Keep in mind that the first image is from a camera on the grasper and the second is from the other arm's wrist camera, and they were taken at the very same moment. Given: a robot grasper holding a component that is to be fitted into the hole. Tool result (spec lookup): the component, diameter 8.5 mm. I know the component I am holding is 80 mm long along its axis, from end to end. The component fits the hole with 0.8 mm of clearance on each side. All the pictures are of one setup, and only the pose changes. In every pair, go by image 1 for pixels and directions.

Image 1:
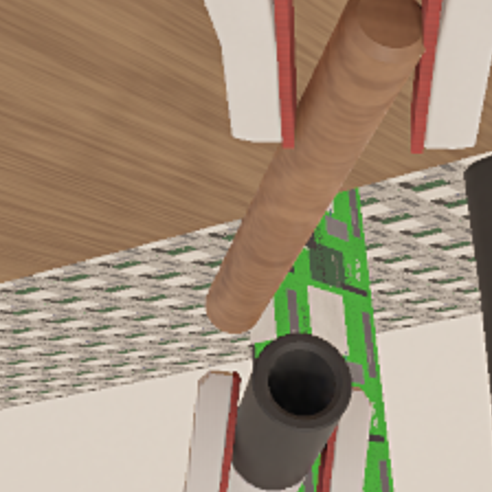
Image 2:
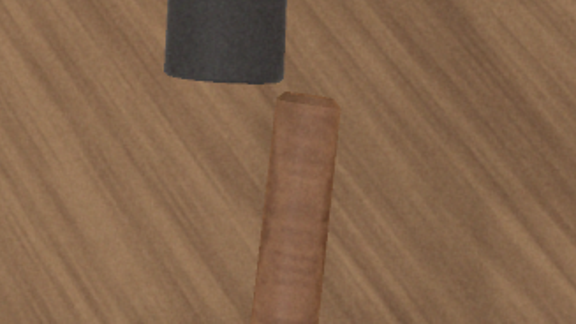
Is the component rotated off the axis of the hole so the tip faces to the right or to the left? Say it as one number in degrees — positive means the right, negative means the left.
-5
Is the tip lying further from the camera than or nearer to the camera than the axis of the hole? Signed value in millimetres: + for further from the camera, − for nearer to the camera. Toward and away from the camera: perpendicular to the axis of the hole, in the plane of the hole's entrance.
5.4
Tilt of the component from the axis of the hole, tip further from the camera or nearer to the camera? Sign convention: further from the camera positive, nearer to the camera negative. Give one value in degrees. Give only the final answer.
1
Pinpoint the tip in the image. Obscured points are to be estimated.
(232, 308)

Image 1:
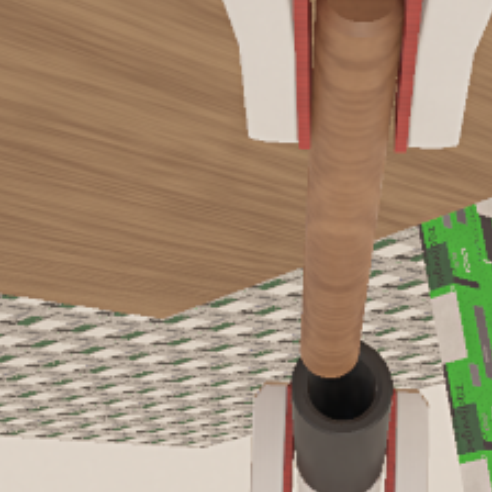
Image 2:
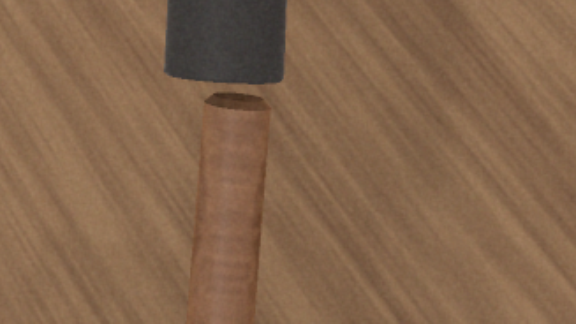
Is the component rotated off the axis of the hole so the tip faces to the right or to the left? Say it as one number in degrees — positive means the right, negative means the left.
-2
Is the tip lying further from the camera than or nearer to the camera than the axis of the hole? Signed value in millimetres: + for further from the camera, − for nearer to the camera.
3.8
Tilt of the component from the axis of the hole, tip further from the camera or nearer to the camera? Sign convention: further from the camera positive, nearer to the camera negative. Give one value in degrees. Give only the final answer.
-2
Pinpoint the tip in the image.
(329, 352)

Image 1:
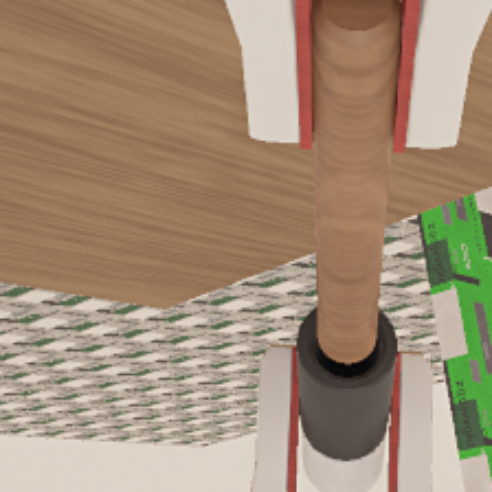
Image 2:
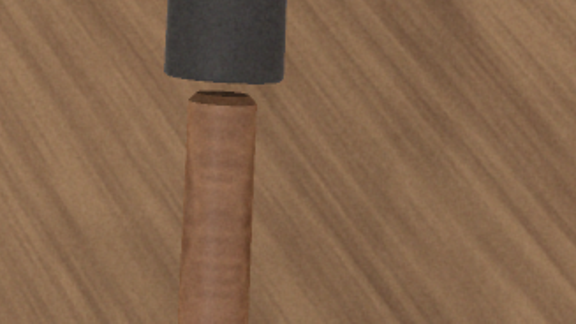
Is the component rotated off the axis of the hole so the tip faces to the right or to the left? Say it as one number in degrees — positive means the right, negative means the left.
0
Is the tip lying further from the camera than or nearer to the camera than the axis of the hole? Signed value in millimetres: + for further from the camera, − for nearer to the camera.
0.0
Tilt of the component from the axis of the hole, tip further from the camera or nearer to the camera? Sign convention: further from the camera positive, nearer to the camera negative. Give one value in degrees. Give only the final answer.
0
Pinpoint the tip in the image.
(346, 337)
